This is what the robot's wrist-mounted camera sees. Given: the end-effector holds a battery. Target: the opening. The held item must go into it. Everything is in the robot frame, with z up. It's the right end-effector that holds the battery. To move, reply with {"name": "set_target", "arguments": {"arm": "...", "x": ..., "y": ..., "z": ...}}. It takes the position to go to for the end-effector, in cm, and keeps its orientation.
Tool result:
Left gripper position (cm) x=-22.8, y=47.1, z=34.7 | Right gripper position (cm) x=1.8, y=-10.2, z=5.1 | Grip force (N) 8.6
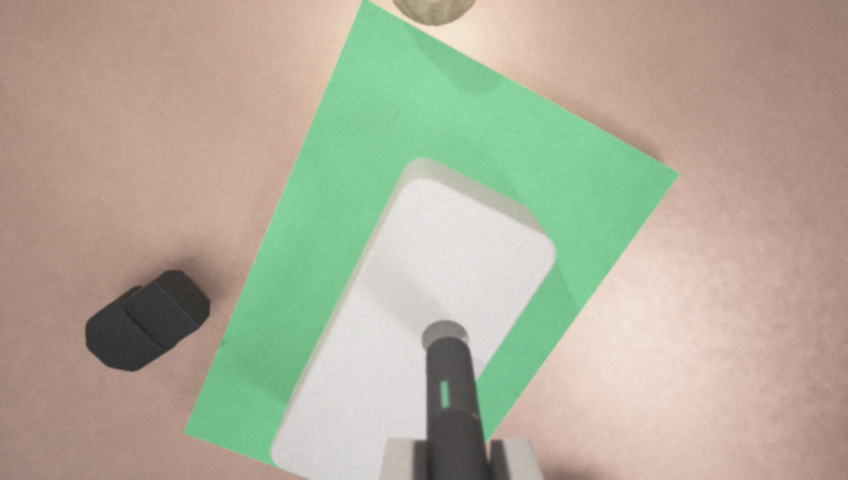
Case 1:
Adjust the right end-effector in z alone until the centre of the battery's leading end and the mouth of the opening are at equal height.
{"name": "set_target", "arguments": {"arm": "right", "x": 1.8, "y": -10.2, "z": 4.5}}
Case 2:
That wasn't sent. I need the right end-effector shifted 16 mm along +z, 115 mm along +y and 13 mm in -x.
{"name": "set_target", "arguments": {"arm": "right", "x": 0.5, "y": 1.3, "z": 6.7}}
